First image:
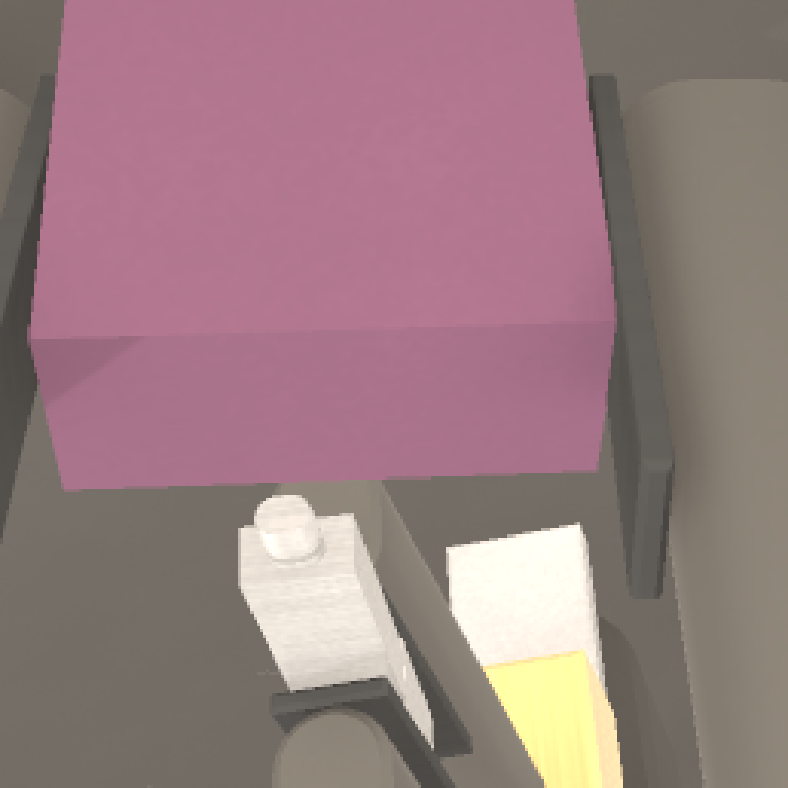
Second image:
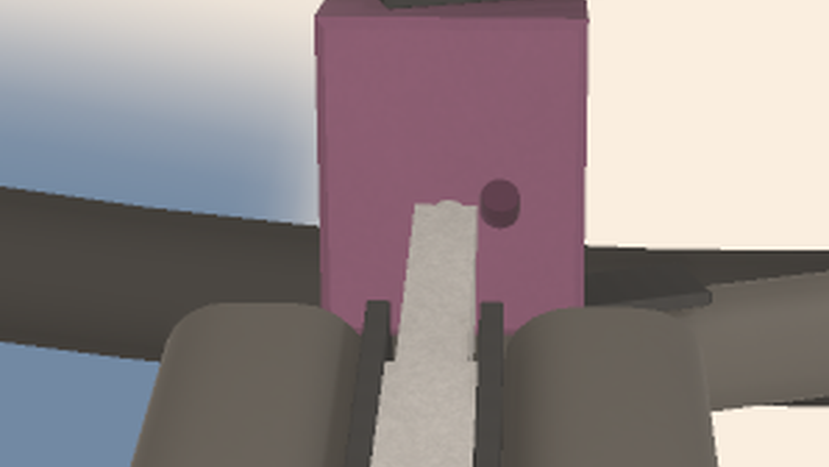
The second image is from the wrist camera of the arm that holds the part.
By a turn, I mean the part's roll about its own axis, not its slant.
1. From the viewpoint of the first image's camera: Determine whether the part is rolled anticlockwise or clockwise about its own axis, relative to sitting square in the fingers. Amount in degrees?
0°
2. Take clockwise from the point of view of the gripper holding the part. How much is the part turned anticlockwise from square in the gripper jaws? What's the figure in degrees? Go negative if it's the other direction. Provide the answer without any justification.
0
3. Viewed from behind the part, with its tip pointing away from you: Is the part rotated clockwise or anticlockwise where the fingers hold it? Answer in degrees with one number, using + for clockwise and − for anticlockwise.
0
